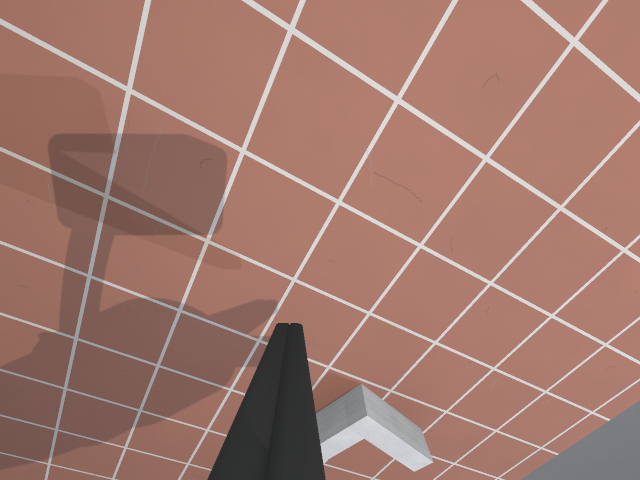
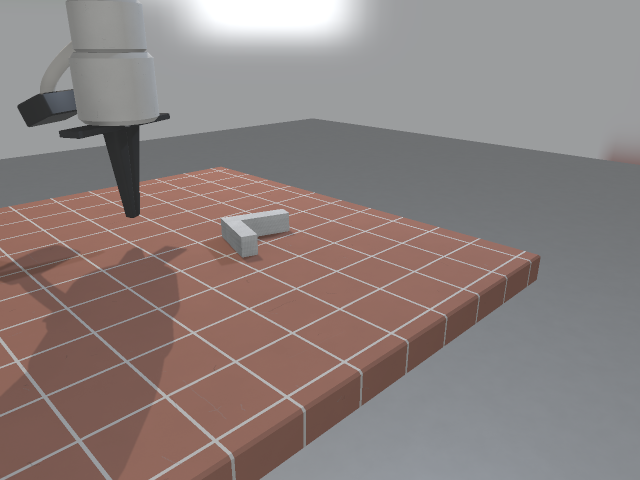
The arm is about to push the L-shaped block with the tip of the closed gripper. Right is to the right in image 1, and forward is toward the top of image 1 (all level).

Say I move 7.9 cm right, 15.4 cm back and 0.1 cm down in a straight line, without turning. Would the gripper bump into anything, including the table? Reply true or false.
false
